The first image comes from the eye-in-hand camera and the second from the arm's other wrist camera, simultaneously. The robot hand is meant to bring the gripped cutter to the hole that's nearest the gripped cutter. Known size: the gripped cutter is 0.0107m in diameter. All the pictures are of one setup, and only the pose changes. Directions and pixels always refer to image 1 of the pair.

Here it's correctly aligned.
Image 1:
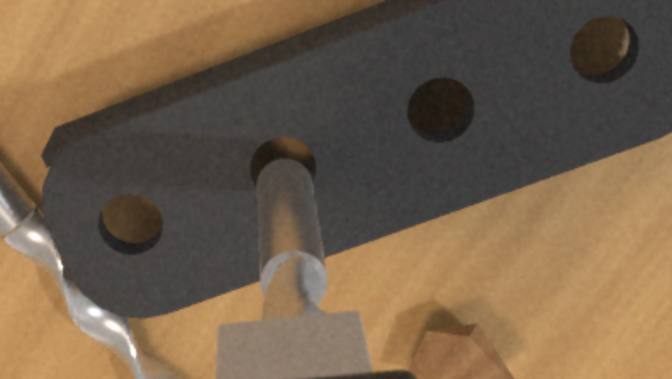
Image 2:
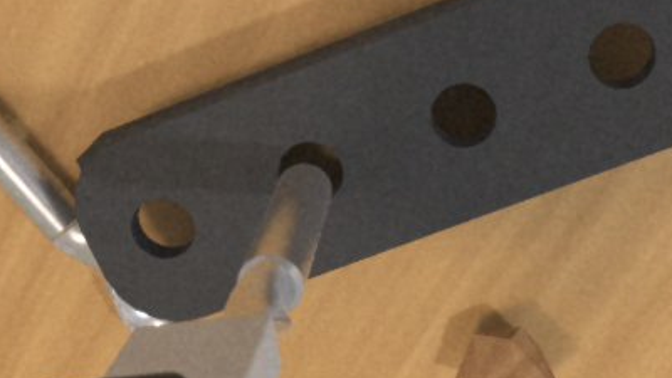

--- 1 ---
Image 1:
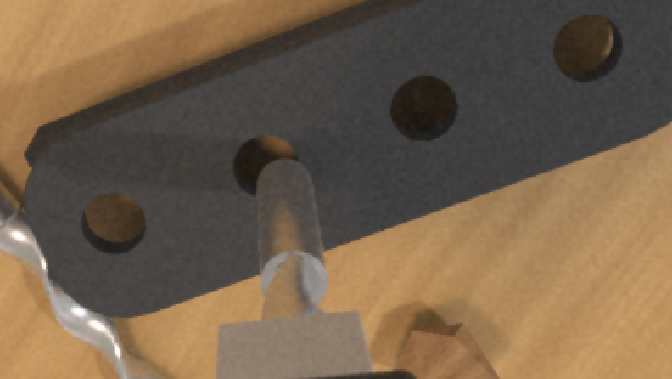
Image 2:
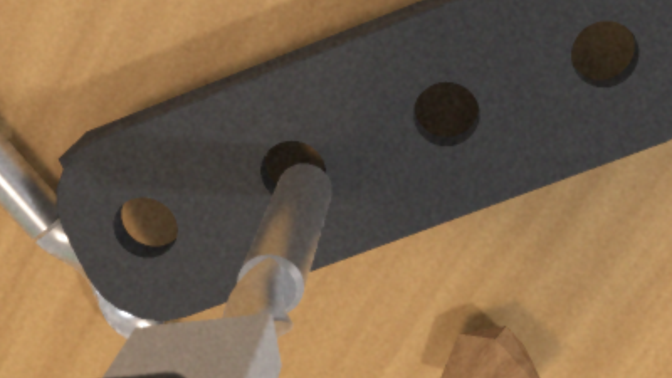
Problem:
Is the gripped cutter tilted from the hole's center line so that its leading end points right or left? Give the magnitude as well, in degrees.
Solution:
0 deg
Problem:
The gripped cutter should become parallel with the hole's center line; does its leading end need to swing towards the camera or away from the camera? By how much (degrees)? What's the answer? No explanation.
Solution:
0 deg
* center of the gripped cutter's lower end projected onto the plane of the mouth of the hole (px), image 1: (283, 169)
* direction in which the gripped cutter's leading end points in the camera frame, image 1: [0.01, -0.34, 0.94]

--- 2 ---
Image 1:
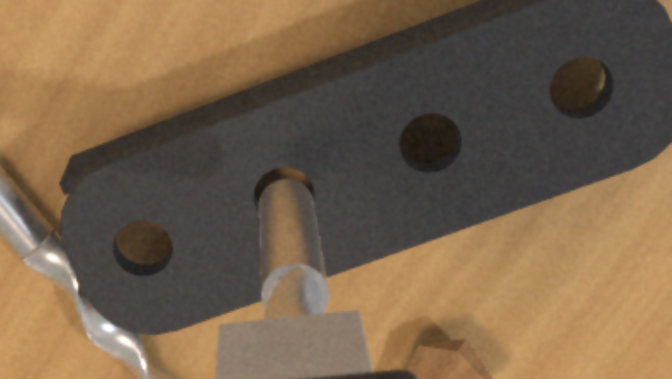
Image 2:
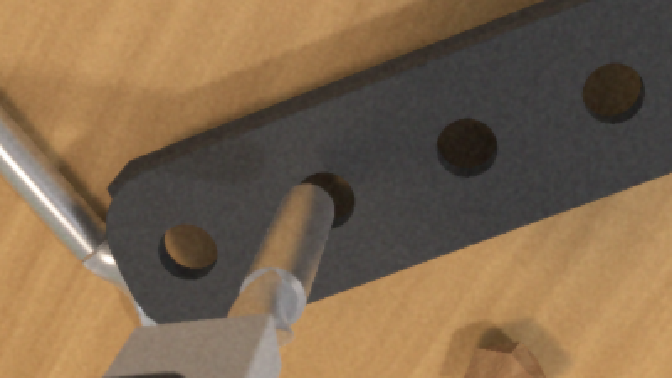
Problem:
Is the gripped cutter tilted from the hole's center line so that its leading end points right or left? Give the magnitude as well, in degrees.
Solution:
0 deg
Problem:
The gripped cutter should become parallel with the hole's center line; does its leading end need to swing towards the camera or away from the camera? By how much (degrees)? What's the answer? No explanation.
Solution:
2 deg towards
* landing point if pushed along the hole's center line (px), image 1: (282, 163)
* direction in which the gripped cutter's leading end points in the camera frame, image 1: [0.01, -0.30, 0.95]
